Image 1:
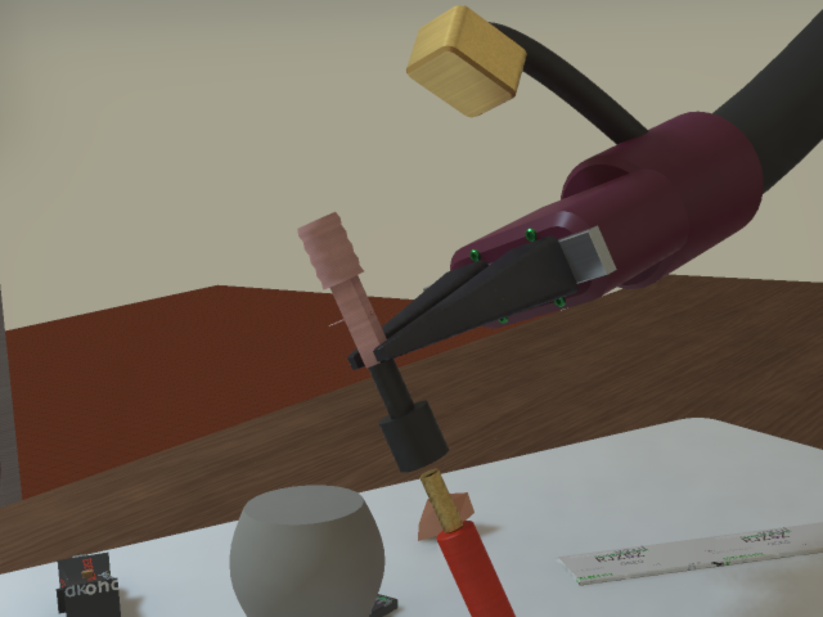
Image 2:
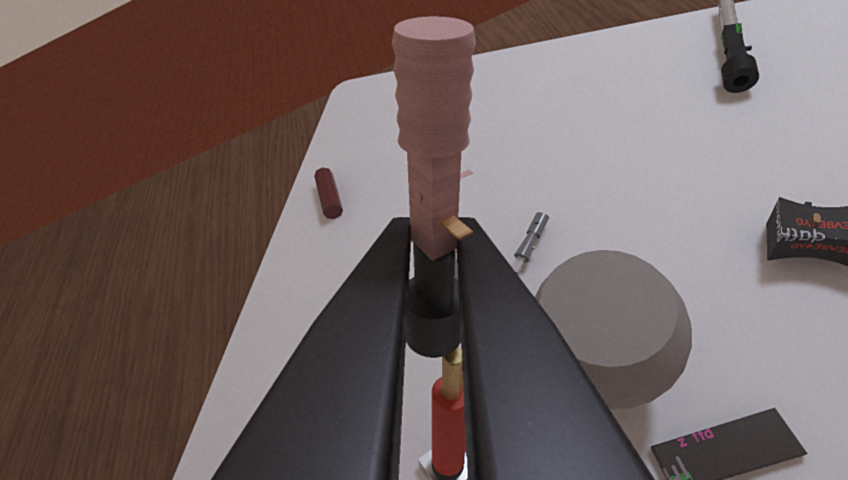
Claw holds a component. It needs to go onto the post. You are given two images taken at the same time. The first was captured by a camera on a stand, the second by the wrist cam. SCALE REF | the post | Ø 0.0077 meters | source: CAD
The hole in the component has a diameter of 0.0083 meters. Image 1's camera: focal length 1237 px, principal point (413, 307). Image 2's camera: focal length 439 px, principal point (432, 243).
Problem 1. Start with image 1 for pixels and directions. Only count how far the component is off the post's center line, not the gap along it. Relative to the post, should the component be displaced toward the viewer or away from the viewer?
Away from the viewer
